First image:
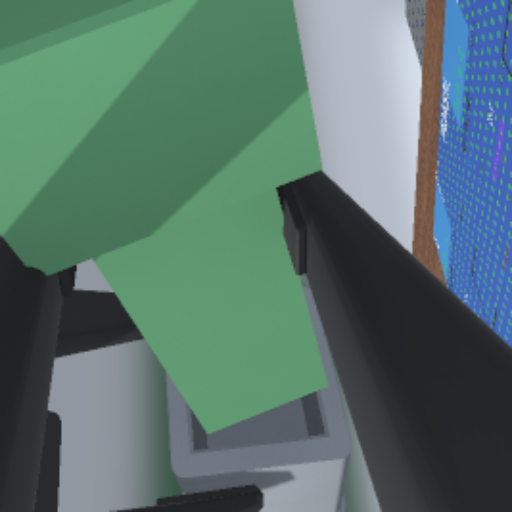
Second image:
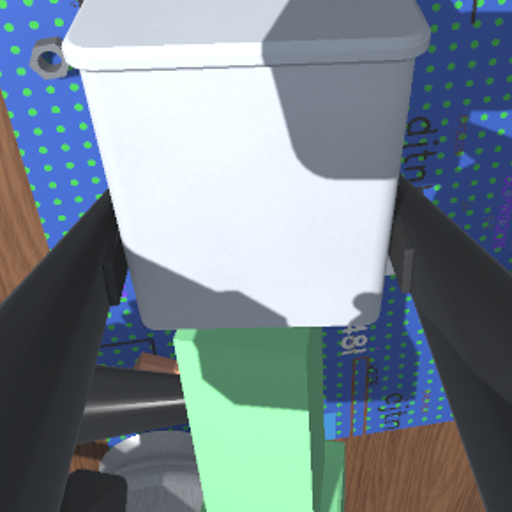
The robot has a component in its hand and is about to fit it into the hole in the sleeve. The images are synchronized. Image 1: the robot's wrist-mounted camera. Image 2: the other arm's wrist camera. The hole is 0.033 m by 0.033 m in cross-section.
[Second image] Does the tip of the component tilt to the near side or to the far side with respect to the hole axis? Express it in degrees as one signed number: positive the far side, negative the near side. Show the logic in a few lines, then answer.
Tip at x=251, y=295
50 mm back along its center line: x=264, y=428
If it were straight, that would be at x=258, y=405
The difference has a component of 24.0 px to the near side
At about 3.65 px/mm, that's 24.0 / 3.65 = 6.6 mm
Its rear end leans asin(6.6 / 50) = 8° that way, so its tip points to the far side
=> 8

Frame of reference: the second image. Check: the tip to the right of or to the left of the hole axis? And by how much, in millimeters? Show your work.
Tip at x=251, y=295, hole at x=259, y=235
Gap along the axis ≈ 20.9 mm
Pushed straight in, it lands at x=247, y=235
Its miss has a component of 11.5 px left
Scale that way ≈ 4.67 px/mm
Offset = 11.5 / 4.67 = 2.5 mm
=> 2.5 mm left

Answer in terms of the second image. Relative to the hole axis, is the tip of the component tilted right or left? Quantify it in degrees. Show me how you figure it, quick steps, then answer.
Tip at x=251, y=295
50 mm back along its center line: x=264, y=428
If it were straight, that would be at x=258, y=405
The difference has a component of 4.8 px right
At about 3.59 px/mm, that's 4.8 / 3.59 = 1.3 mm
Its rear end leans asin(1.3 / 50) = 1° that way, so its tip points left
=> 1 degree left

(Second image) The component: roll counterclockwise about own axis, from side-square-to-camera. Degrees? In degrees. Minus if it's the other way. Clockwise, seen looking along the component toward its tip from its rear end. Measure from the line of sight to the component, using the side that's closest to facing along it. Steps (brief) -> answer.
Across its tip, its midline runs from x=192, y=289 to x=313, y=302
Square to the camera, that would run from x=189, y=302 to x=313, y=288
So it's rolled about 16° counterclockwise
=> 16

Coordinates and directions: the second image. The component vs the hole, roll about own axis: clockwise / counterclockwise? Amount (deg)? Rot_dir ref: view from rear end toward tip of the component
11 degrees counterclockwise

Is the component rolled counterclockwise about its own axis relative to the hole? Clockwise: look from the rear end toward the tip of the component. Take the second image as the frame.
Yes

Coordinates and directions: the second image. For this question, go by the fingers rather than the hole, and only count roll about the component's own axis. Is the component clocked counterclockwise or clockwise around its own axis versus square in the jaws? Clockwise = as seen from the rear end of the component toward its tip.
Counterclockwise
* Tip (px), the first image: x=246, y=349
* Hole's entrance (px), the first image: x=249, y=372
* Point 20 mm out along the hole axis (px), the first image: x=245, y=341
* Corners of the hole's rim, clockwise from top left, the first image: x=183, y=321, x=297, y=306, x=325, y=432, x=193, y=449
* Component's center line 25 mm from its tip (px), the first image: x=225, y=300
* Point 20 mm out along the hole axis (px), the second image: x=262, y=293
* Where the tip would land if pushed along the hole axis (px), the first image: x=251, y=382

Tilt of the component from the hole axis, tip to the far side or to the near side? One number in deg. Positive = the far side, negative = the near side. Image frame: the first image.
-2

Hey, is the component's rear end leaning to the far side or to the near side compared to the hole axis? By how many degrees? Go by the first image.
2 degrees to the far side

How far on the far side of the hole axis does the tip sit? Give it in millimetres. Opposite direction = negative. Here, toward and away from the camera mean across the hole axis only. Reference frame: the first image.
-2.5

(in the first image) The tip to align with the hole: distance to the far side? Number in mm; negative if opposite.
2.5
